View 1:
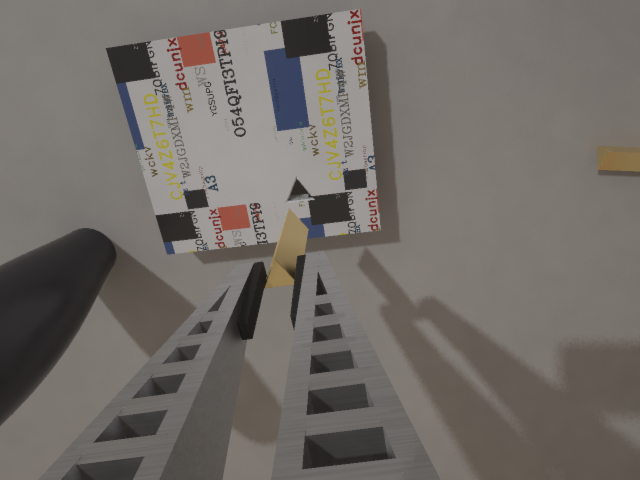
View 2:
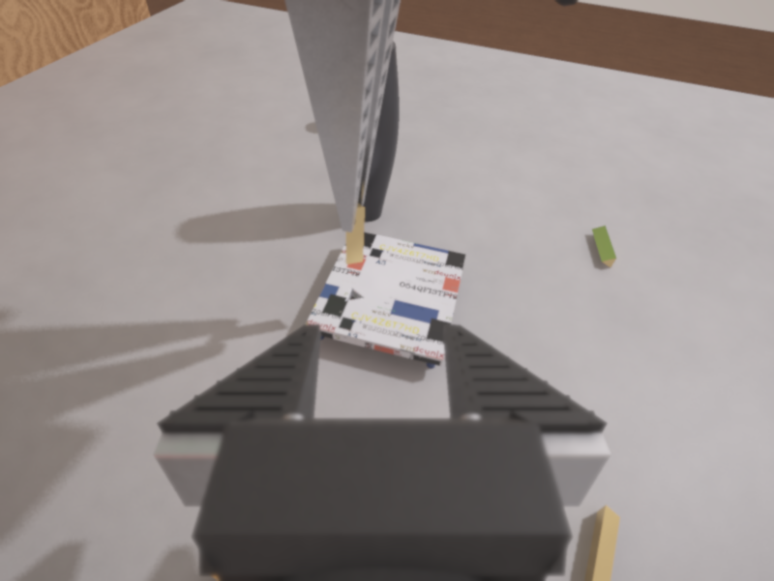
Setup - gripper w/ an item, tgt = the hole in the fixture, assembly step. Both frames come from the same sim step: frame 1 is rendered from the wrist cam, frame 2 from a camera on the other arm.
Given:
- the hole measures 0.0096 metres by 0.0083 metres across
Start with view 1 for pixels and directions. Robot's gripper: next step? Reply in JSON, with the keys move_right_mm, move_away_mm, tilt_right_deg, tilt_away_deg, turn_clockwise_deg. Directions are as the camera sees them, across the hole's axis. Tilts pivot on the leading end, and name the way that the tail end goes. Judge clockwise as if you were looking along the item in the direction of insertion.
{"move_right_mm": 0.2, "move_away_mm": -0.8, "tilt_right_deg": 1, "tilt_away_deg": 0, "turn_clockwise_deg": 3}
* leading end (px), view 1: (292, 223)
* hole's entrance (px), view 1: (299, 193)
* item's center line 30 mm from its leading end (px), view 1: (281, 268)
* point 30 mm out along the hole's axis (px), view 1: (292, 224)
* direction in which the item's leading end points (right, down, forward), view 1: [0.05, -0.42, 0.91]
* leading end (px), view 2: (353, 259)
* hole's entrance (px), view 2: (353, 295)
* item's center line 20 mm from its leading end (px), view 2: (353, 230)
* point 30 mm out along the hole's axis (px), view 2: (354, 256)
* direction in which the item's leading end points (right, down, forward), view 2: [-0.06, 0.68, 0.73]
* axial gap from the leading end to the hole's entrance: 27.1 mm
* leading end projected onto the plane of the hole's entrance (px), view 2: (352, 294)
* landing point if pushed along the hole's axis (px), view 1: (298, 195)
